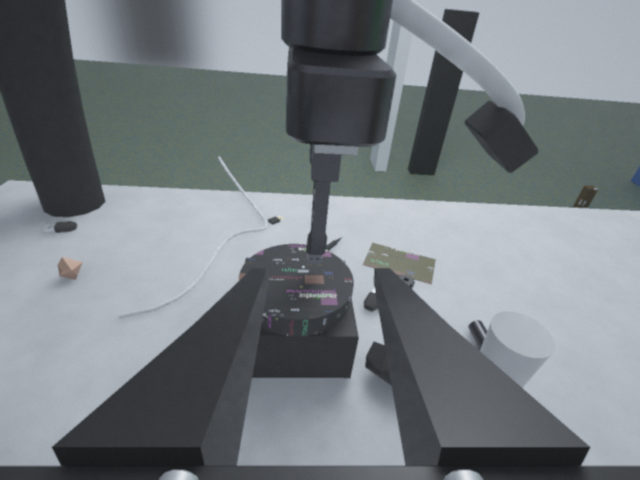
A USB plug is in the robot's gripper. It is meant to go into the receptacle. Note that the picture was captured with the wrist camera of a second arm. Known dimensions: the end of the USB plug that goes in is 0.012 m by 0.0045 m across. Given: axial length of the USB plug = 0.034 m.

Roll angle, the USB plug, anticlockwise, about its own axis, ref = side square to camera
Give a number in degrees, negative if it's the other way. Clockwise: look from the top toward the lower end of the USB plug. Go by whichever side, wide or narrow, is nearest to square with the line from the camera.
8

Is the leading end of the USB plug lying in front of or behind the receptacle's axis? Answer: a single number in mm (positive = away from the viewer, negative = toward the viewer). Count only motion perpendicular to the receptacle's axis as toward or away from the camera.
0.2

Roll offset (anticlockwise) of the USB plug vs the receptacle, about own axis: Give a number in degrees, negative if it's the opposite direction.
0

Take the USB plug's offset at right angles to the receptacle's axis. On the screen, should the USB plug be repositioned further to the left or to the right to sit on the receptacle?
It should be repositioned further to the left.

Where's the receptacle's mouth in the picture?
(303, 270)

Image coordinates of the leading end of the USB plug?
(313, 262)

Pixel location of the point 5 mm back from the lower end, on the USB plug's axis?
(314, 257)

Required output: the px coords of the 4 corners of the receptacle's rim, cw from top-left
(296, 269), (310, 269), (310, 272), (296, 272)

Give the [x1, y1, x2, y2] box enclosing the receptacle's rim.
[296, 269, 310, 272]

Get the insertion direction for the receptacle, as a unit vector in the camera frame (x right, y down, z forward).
[-0.08, 0.82, 0.56]

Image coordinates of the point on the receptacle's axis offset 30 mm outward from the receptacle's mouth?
(305, 243)

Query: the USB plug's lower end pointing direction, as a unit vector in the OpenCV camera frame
[-0.13, 0.80, 0.58]

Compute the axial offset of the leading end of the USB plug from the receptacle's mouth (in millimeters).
10.4 mm

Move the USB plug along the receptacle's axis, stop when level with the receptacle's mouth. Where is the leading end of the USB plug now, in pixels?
(312, 271)

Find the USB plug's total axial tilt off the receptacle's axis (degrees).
3°
